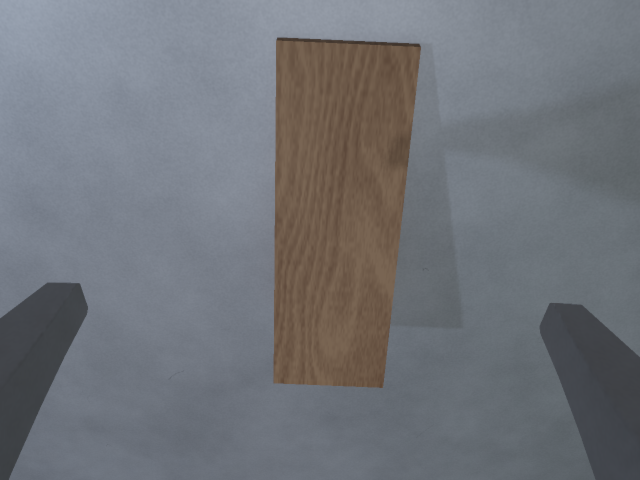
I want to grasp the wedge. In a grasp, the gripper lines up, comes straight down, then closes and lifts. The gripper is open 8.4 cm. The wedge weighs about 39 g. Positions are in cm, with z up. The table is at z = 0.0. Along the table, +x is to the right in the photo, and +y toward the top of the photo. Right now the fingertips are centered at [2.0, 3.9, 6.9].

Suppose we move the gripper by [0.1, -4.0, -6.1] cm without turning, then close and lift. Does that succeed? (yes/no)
yes

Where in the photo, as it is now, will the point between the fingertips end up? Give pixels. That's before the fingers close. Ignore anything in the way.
[323, 262]

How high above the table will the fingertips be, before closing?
0.8 cm

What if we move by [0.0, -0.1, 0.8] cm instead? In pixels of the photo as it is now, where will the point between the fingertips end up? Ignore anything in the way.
[313, 341]

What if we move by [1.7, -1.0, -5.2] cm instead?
[382, 200]

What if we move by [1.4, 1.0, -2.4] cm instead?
[385, 192]
